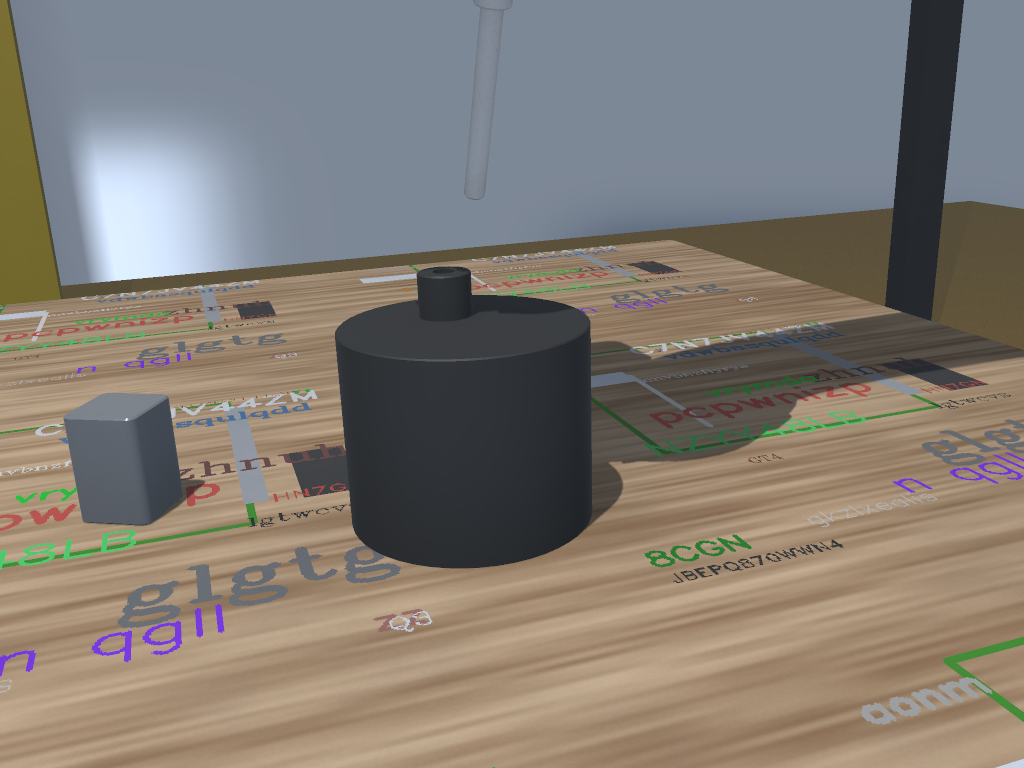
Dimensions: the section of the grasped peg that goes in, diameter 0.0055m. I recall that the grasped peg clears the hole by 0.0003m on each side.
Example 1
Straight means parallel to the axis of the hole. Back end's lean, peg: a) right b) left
a

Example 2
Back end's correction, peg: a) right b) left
b

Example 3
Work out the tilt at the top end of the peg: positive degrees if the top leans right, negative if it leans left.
+7°

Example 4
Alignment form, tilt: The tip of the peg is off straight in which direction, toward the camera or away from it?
The tip is off straight by 19° away from the camera.

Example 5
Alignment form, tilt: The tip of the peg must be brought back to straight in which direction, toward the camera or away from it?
The tip must be brought back 19° toward the camera.

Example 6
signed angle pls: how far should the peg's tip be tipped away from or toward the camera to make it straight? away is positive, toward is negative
-19°

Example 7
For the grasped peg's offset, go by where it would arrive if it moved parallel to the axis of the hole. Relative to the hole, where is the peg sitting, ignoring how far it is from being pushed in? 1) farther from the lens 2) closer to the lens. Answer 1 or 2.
2

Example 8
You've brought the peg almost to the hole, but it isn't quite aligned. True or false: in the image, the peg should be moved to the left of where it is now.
True

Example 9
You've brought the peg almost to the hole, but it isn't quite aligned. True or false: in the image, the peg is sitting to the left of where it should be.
False

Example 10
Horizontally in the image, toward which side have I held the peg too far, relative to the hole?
The right.
